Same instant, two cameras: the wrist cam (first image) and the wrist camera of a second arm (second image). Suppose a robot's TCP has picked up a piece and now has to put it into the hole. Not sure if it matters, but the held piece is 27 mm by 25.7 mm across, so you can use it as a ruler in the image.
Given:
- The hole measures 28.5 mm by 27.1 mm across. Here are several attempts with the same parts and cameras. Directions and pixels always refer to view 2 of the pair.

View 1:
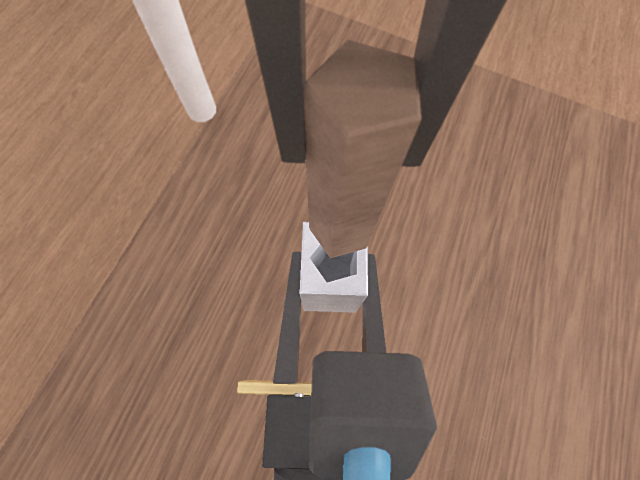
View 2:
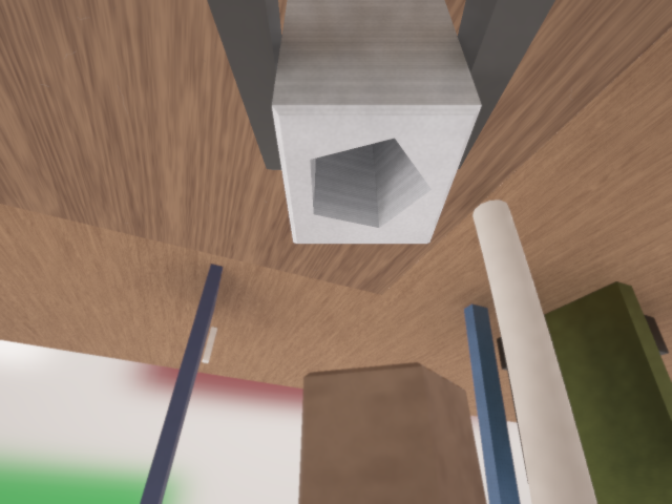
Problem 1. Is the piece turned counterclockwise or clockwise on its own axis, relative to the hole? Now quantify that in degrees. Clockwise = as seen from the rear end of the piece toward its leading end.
0°
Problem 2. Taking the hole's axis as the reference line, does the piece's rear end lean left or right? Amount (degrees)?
0°
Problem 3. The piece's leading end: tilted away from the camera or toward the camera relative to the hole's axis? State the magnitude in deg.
0°
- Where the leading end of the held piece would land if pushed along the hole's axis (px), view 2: (365, 189)
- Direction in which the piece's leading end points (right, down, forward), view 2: [0.00, -0.84, 0.54]
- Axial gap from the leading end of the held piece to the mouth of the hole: 43 mm

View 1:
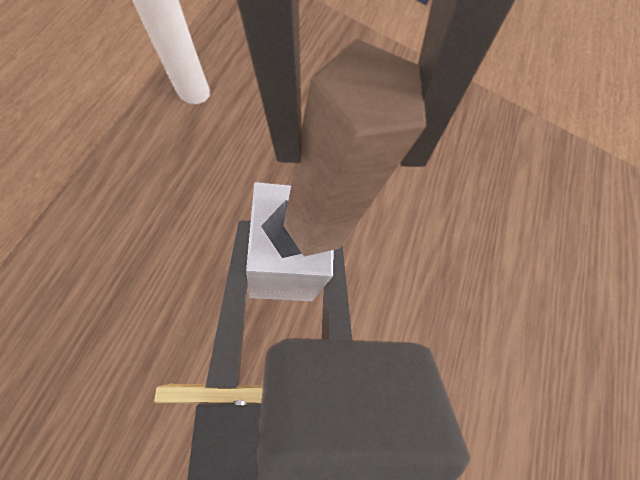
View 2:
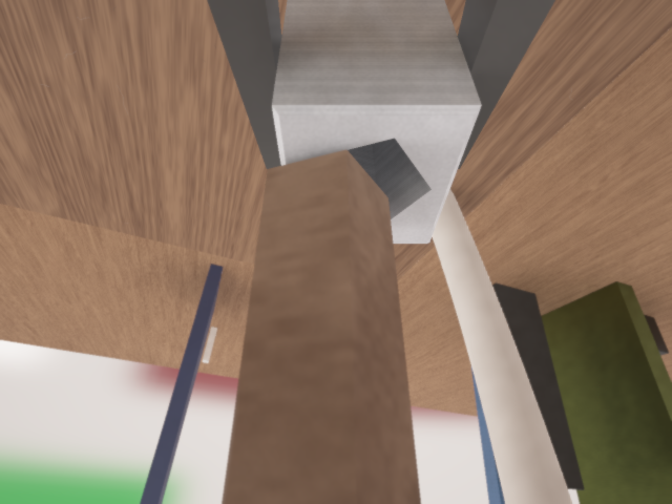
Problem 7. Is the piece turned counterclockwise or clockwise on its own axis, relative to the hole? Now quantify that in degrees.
Clockwise, 1°
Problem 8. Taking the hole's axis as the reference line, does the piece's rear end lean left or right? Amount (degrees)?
0°
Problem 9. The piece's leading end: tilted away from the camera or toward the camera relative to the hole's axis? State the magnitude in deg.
0°
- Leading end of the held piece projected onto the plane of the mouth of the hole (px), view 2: (324, 189)
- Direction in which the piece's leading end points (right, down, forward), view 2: [0.00, -0.84, 0.54]
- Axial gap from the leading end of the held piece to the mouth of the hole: 2 mm

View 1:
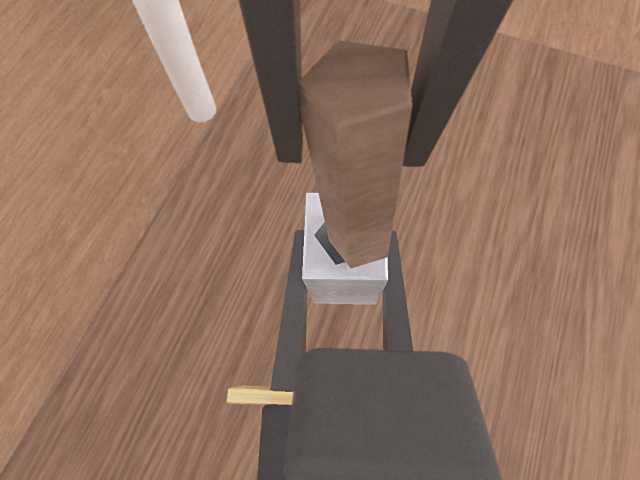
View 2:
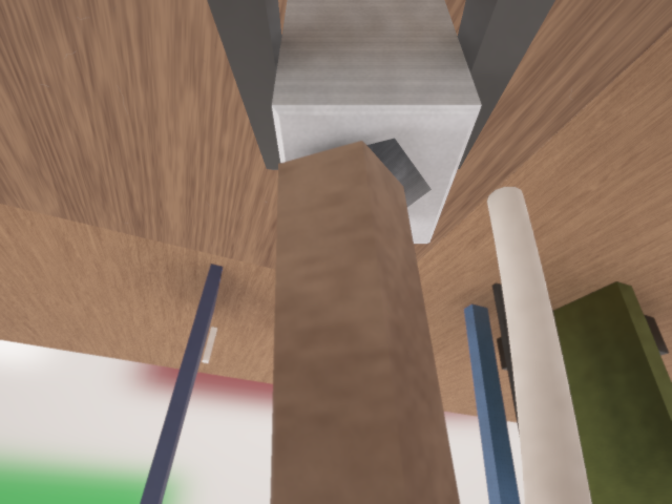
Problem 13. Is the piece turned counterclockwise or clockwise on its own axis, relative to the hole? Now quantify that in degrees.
0°
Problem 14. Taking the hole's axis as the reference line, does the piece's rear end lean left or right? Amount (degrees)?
Right, 3°
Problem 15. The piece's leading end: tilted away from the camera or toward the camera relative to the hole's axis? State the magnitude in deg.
Toward, 5°
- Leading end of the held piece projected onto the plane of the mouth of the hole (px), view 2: (337, 177)
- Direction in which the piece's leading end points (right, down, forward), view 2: [-0.05, -0.88, 0.47]
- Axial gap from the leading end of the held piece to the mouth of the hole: 2 mm

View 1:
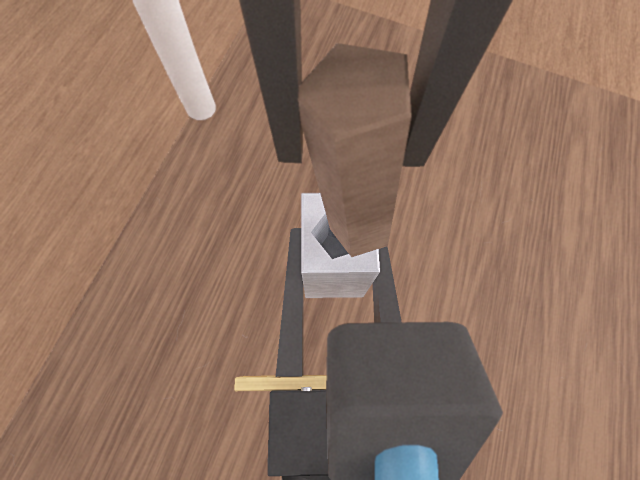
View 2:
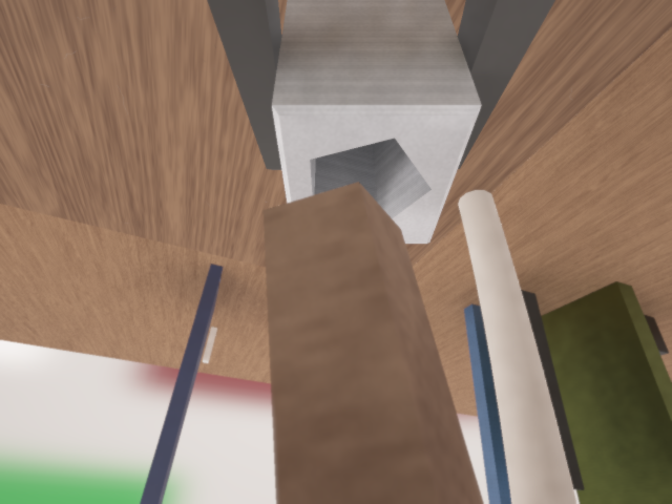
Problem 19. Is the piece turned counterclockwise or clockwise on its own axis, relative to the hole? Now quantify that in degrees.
Clockwise, 3°
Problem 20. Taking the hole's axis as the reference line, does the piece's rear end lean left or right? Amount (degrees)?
Right, 8°
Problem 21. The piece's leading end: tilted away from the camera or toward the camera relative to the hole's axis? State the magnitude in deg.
0°
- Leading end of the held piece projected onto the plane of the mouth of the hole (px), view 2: (328, 173)
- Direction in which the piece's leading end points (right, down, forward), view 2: [-0.14, -0.83, 0.54]
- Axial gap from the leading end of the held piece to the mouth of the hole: 16 mm

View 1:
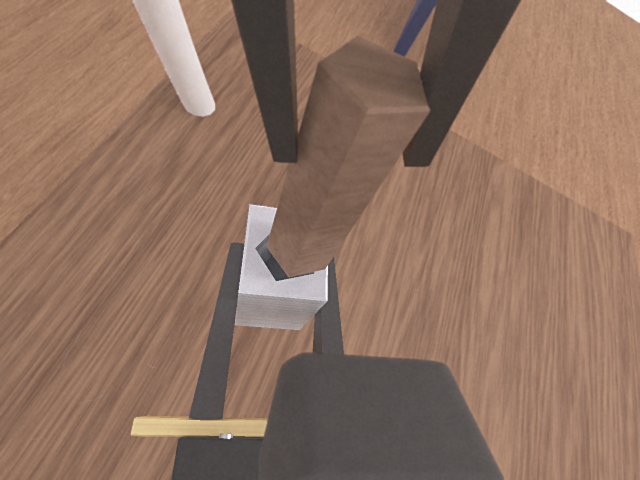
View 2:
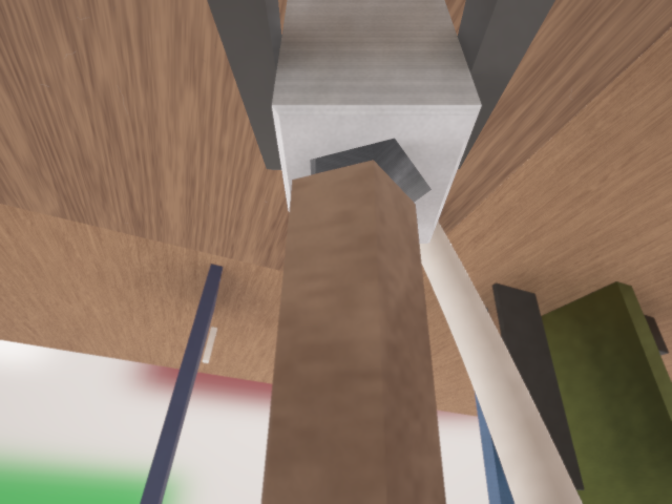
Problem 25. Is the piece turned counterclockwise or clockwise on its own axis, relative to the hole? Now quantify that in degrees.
Counterclockwise, 2°
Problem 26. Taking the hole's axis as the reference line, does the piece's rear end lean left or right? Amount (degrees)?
Left, 2°
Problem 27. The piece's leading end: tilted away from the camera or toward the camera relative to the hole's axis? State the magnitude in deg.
Toward, 4°
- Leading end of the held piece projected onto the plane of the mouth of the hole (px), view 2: (349, 187)
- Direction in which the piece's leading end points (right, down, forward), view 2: [0.02, -0.88, 0.47]
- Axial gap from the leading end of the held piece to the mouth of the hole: 4 mm

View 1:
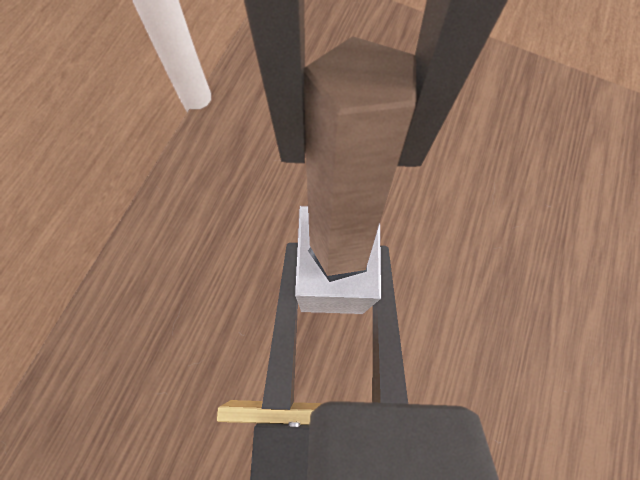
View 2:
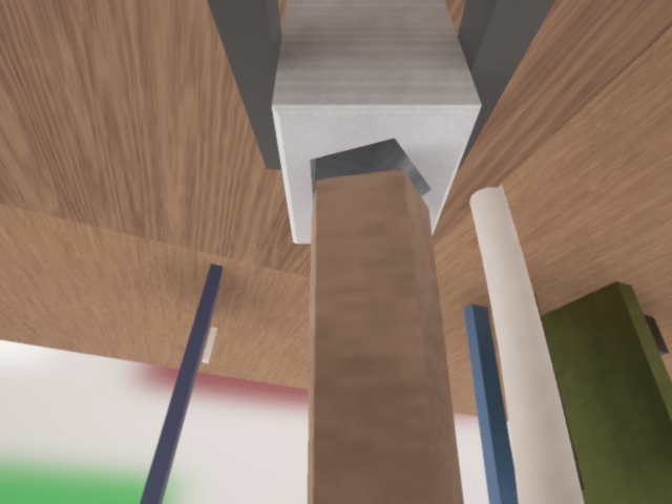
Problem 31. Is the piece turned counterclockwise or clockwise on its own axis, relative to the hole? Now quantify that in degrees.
Clockwise, 6°
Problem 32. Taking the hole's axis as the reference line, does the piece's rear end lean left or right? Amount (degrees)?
Left, 1°
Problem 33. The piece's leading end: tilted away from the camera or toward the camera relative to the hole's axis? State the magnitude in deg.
Toward, 11°
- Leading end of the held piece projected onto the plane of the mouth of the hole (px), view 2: (365, 188)
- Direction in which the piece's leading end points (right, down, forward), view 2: [-0.01, -0.93, 0.37]
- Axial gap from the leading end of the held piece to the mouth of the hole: 4 mm
